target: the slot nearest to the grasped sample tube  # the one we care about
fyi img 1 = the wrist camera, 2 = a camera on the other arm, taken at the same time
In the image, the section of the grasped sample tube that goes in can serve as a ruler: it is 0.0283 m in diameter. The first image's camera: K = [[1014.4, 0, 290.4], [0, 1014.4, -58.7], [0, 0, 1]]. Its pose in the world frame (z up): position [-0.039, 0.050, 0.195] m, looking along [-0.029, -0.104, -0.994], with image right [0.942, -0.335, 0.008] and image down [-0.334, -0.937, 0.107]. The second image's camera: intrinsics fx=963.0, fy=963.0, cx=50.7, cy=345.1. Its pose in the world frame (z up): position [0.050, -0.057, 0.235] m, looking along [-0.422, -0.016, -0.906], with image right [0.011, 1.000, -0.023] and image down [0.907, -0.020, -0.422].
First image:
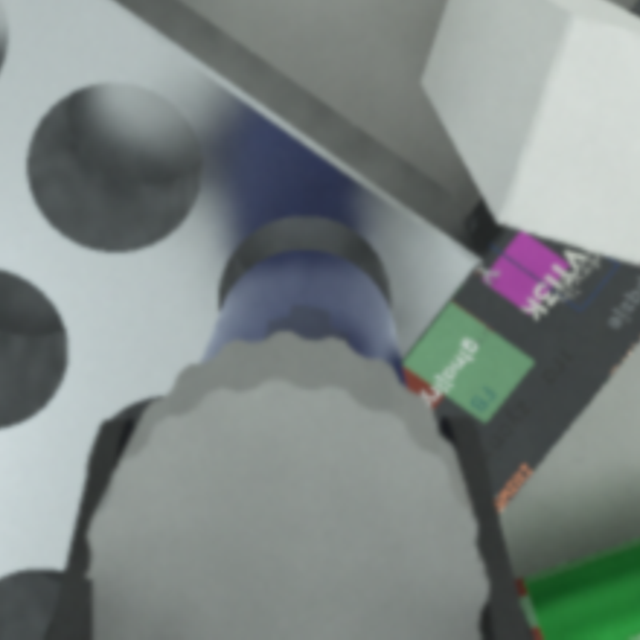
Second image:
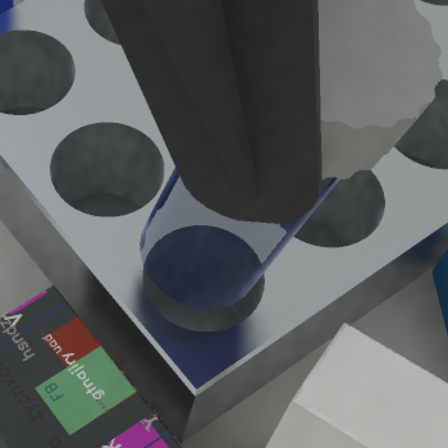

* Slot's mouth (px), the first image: (304, 299)
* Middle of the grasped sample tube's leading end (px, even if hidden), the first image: (305, 339)
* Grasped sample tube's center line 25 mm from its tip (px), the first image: (300, 395)
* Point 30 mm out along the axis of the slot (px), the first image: (309, 400)
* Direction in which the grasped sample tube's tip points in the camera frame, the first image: [0.04, 0.09, 0.99]
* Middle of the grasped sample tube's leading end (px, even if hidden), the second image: (198, 255)
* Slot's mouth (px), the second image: (203, 277)
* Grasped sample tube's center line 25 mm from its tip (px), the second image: (236, 197)
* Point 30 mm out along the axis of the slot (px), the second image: (220, 207)
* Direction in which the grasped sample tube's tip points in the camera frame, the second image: [-0.18, 0.40, 0.90]
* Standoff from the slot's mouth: 8.8 mm
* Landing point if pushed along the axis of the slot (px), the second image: (193, 274)
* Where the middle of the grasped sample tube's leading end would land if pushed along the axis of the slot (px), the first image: (304, 313)
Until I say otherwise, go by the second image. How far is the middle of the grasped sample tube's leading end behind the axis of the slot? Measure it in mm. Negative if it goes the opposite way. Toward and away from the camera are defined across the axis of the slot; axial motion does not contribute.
+0.1
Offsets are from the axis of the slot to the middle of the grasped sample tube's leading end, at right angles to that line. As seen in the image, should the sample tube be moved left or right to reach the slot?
Right
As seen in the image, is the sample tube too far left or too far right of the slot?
Too far left
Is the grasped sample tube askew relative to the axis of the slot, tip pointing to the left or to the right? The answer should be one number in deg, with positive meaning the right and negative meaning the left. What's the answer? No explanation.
-12
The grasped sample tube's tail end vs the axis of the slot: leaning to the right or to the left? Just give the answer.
Right
